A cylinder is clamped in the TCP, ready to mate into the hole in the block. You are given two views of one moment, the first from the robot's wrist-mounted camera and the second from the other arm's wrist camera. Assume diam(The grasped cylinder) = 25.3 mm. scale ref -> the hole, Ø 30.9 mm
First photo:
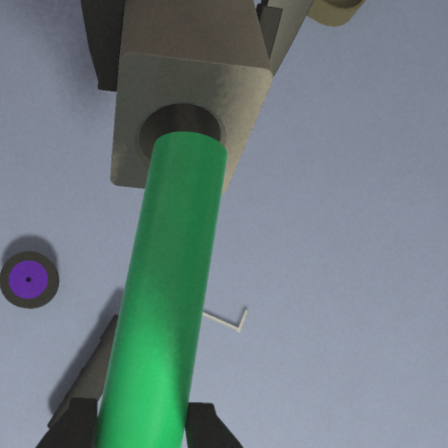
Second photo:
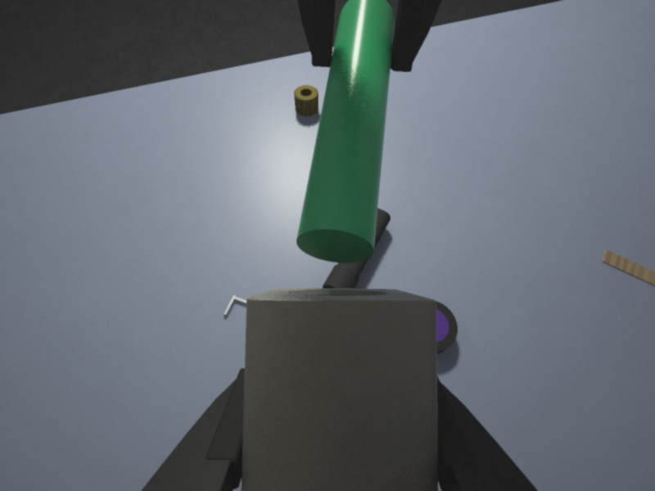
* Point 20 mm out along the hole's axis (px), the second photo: (338, 234)
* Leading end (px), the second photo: (334, 247)
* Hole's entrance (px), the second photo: (338, 292)
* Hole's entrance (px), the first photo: (179, 142)
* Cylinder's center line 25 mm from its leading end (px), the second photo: (343, 183)
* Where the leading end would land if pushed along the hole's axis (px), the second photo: (334, 293)

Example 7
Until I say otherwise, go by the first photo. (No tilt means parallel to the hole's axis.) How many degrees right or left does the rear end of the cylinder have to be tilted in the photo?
12° right.

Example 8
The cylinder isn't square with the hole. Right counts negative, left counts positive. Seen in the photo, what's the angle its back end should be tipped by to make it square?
-12°
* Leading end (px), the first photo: (190, 152)

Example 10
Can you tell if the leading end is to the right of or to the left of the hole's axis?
Right

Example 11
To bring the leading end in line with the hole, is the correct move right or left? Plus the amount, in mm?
3.5 mm left
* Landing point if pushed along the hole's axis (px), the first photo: (188, 124)
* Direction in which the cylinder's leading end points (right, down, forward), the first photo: [0.19, -0.95, 0.23]

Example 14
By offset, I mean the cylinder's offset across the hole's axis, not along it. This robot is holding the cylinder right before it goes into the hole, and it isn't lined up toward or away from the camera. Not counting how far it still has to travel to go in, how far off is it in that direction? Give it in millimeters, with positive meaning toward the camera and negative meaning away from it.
+7.6 mm

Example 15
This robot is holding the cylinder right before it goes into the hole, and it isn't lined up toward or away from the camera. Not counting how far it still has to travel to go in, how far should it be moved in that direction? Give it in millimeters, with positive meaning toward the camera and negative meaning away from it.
-7.6 mm

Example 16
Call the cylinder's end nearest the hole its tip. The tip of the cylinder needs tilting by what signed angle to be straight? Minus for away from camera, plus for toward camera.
-19°

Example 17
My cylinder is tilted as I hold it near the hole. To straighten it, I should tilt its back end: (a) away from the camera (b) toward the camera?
b
